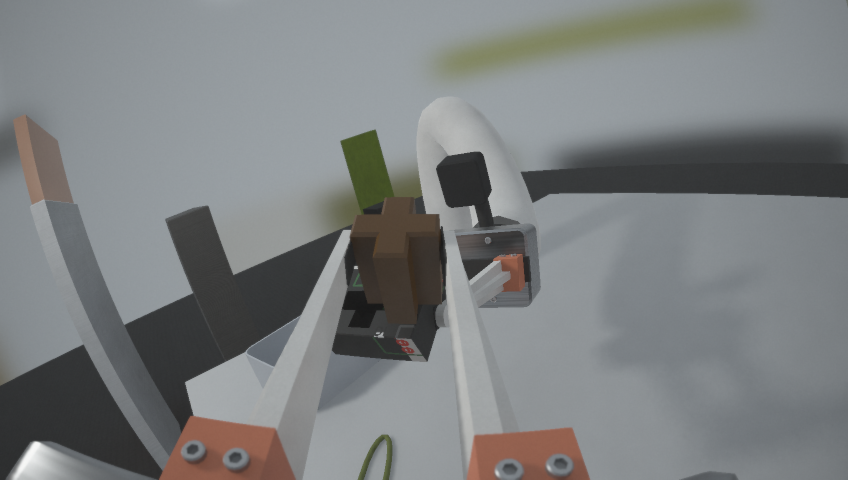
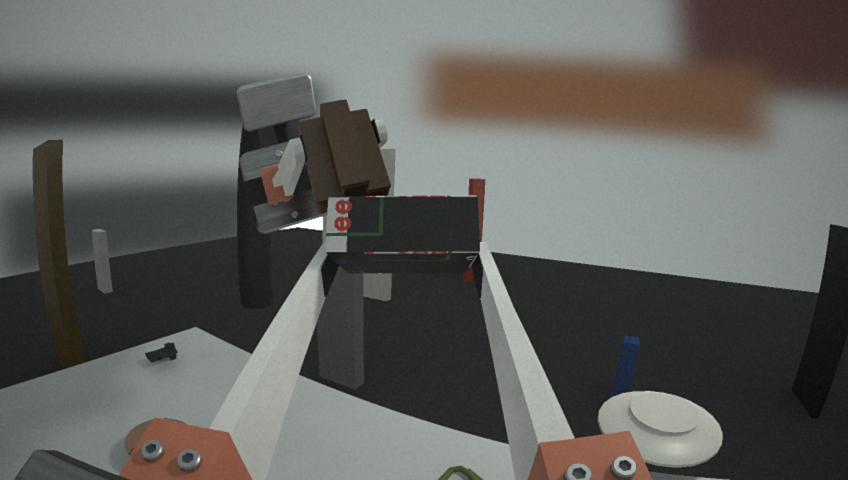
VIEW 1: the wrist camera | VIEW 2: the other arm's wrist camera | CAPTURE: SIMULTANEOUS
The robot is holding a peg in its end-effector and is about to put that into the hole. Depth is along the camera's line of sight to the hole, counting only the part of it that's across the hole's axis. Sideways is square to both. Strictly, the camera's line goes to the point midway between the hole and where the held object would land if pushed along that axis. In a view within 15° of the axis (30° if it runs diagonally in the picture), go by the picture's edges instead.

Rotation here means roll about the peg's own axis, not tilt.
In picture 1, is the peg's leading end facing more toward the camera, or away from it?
away
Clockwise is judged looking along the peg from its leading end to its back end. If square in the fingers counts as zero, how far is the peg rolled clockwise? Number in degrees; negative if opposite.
-4
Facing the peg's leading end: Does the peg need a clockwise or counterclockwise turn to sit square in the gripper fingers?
clockwise
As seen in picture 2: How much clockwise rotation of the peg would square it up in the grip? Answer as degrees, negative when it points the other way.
4
